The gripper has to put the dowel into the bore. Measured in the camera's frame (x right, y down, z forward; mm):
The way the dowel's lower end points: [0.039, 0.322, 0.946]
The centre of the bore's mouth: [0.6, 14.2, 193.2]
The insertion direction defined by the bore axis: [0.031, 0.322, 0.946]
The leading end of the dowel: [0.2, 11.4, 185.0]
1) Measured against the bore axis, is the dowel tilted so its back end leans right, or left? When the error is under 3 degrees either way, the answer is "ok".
ok
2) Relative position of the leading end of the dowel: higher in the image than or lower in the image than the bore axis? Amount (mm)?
0.0 mm
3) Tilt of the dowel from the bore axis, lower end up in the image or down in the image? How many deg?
0 degrees
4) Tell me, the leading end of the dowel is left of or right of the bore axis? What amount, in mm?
Left, 0.1 mm
